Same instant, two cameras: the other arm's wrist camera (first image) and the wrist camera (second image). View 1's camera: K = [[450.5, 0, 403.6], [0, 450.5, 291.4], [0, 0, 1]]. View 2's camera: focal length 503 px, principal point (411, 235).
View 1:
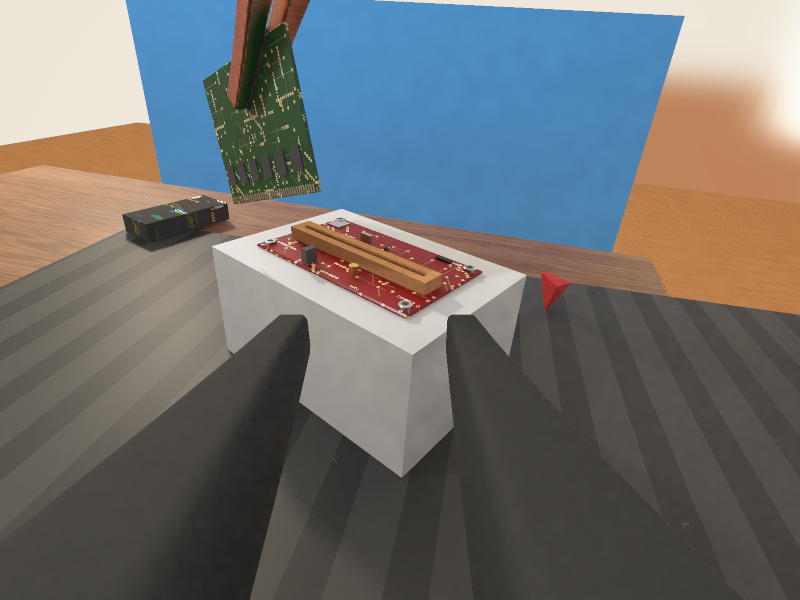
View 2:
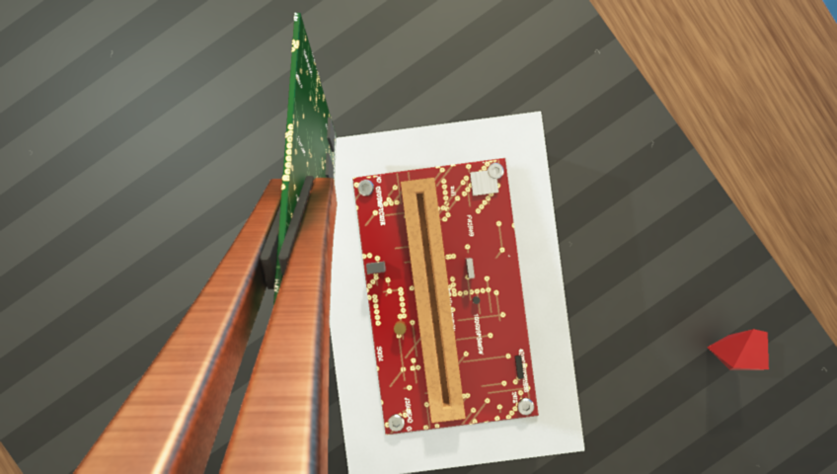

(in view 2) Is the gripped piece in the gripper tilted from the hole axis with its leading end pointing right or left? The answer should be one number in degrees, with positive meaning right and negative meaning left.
0

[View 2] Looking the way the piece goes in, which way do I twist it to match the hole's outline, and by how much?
Counterclockwise, 6°

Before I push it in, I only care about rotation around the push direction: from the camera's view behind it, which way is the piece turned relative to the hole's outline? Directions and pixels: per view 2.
Clockwise

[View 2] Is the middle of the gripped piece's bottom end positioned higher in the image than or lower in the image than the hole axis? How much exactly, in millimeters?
higher, 23.4 mm

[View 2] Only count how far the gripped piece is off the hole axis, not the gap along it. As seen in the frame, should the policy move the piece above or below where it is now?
Below

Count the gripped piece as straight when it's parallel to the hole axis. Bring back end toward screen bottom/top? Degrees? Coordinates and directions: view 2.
Toward screen bottom, 19°
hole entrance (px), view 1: (359, 247)
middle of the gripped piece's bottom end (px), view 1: (271, 198)
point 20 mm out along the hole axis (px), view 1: (360, 213)
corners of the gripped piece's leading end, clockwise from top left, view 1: (235, 204), (238, 203), (318, 192), (315, 192)
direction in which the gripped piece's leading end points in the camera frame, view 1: [0.16, 0.95, 0.26]
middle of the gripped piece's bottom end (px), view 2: (330, 245)
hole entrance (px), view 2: (433, 300)
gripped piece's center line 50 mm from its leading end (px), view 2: (301, 189)
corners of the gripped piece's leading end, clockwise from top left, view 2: (332, 141), (336, 141), (328, 365), (323, 365)
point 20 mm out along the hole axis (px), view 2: (434, 306)
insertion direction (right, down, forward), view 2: [0.01, 0.00, 1.00]
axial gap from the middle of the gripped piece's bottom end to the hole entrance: 27.9 mm
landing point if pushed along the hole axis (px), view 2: (341, 244)
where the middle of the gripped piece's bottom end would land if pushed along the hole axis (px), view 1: (275, 250)

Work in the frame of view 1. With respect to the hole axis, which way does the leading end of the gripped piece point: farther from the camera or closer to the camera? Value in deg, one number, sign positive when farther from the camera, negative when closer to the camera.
-16

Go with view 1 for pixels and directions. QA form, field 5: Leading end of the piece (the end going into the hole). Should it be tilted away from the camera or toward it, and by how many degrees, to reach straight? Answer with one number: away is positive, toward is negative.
16°
